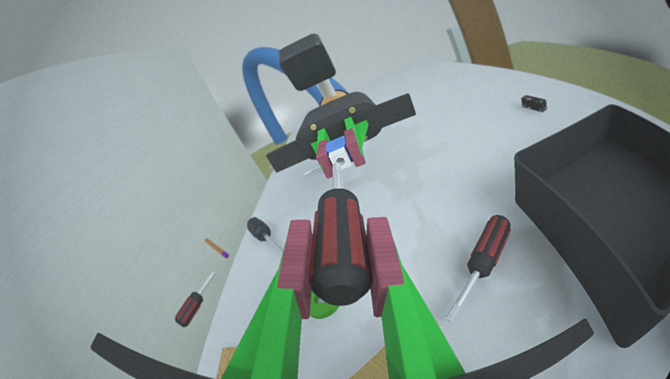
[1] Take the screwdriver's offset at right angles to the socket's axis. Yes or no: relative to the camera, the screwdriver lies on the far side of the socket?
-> No
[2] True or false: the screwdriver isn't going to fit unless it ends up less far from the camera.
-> False
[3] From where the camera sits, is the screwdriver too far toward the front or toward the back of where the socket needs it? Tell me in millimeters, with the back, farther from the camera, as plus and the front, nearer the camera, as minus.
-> -1.4 mm
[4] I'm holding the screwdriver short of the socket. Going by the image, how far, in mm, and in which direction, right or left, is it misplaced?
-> 2.0 mm, left
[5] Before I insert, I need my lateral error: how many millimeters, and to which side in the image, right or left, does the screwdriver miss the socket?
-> 2.0 mm, left
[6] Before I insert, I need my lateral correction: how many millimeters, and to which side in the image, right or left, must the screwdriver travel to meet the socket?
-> 2.0 mm, right
